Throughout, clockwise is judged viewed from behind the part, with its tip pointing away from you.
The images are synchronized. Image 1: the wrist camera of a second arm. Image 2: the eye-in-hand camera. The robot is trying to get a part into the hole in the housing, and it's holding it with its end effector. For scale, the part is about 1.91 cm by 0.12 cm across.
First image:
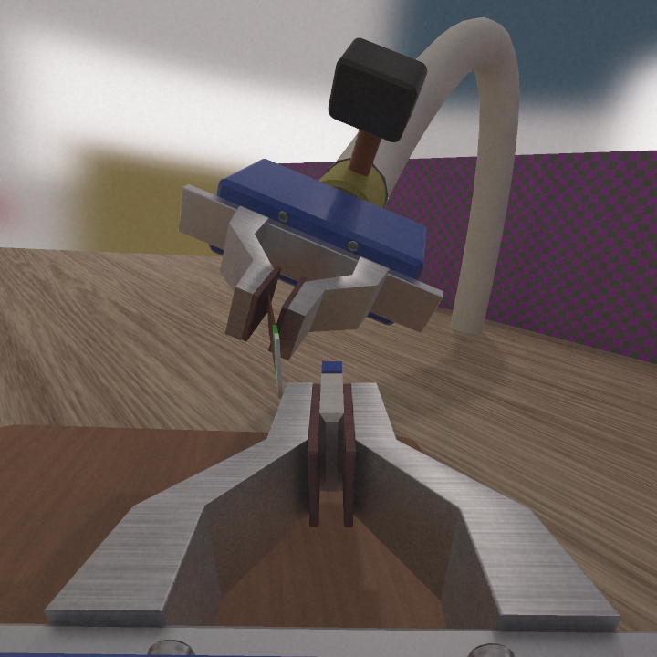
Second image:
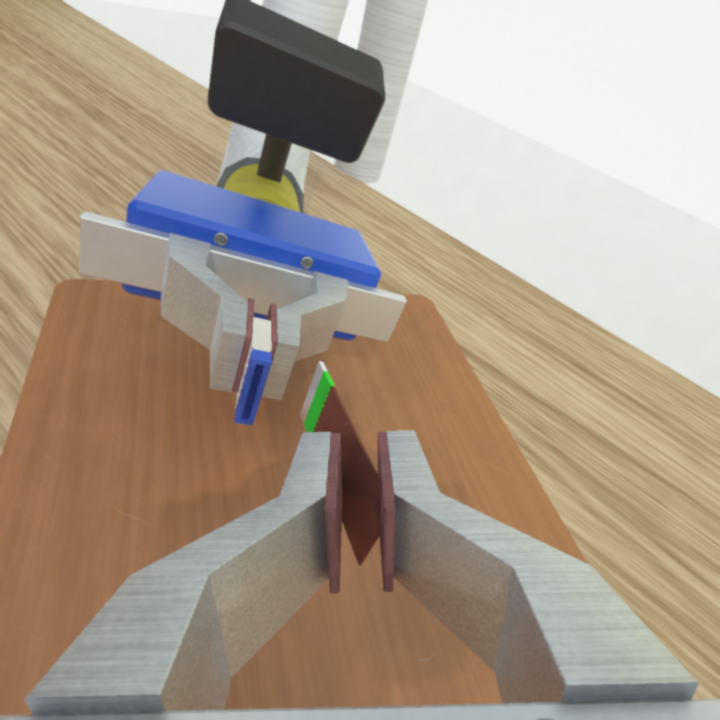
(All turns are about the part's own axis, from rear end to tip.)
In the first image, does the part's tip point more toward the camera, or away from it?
toward

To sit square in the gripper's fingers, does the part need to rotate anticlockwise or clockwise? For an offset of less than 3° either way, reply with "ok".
anticlockwise

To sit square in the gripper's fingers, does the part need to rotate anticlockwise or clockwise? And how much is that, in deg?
anticlockwise, 22°
